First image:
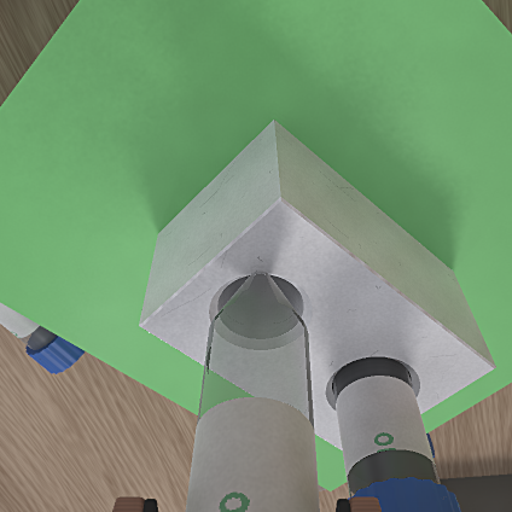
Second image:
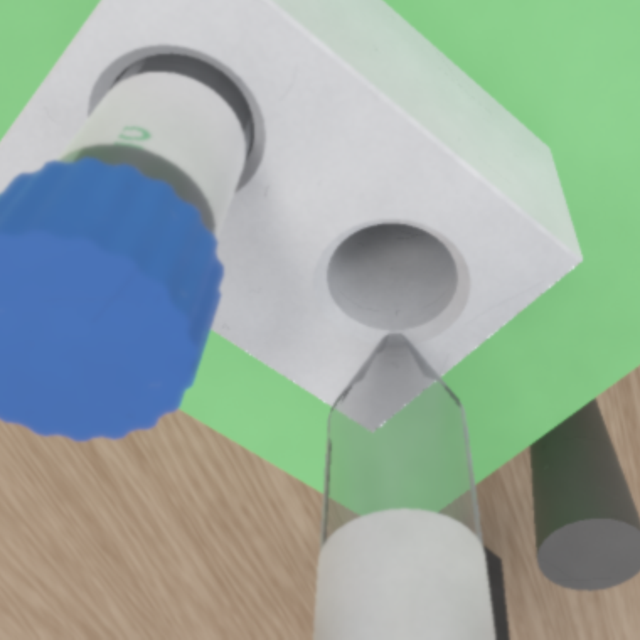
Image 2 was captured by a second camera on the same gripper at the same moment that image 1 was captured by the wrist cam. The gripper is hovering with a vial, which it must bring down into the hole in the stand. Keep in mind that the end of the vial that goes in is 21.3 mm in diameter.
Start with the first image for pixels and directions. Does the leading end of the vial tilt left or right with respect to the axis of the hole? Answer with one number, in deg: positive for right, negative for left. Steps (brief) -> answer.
Leading end at (260, 279)
50 mm back along its center line: (254, 467)
If it were straight, that would be at (265, 467)
The difference has a component of 11.3 px left
At about 5.87 px/mm, that's 11.3 / 5.87 = 1.9 mm
Its rear end leans asin(1.9 / 50) = 2° that way, so its leading end points right
So: 2
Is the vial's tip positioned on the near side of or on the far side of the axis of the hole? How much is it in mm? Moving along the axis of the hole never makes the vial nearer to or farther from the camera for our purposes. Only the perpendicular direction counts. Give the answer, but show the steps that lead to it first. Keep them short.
The first image: leading end at (260, 279), hole at (260, 313)
The second image: leading end at (394, 345), hole at (392, 286)
Let g be the gap along the axis, d the offset away from the first image's camera, and s the offset to the right in the first image
s ≈ 0.1 mm
In the first image it looks -7.9 mm out along the axis: 0.68 g + 0.74 d = -7.9
In the second image it looks 10.1 mm out along the axis: 0.58 g - 0.81 d + 0.06 s = 10.1
Solving: g = 1.1 mm, d = -11.7 mm
So: near side, 11.7 mm
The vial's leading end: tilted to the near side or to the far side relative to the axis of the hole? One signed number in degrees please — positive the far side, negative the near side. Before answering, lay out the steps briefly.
Leading end at (260, 279)
50 mm back along its center line: (254, 467)
If it were straight, that would be at (265, 467)
The difference has a component of 0.3 px to the near side
At about 3.59 px/mm, that's 0.3 / 3.59 = 0.1 mm
Its rear end leans asin(0.1 / 50) = 0° that way
So: 0
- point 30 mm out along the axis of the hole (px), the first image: (263, 411)
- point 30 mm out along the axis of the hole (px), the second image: (387, 415)
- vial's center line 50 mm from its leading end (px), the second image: (403, 607)
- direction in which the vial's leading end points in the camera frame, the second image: [-0.04, -0.54, 0.84]
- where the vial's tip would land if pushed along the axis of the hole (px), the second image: (394, 341)
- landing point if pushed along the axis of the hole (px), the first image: (260, 276)
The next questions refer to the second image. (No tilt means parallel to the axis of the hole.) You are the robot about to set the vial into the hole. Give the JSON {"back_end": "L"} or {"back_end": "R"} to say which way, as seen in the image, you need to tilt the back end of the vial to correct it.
{"back_end": "L"}
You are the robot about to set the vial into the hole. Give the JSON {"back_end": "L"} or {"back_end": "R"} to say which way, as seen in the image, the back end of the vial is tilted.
{"back_end": "R"}
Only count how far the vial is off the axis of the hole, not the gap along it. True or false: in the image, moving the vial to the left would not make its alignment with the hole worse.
True
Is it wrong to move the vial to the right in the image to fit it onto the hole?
Yes
